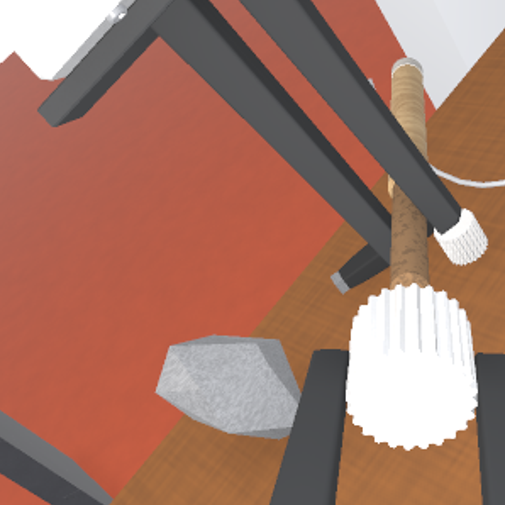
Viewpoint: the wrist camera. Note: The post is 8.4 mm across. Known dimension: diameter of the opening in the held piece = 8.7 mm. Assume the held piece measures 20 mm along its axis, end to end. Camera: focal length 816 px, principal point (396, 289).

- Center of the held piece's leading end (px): (410, 333)
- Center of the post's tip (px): (409, 292)
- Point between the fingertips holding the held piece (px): (411, 363)
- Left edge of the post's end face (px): (394, 292)
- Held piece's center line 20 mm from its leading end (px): (411, 401)
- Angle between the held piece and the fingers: 1.5°
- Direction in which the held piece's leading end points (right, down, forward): [0.01, -0.56, 0.83]
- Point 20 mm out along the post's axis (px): (410, 351)
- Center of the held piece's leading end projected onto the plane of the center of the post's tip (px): (410, 292)
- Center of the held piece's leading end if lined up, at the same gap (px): (410, 333)
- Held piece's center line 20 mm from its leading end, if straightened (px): (411, 401)
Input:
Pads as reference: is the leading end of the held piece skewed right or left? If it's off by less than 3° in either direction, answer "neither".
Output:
neither
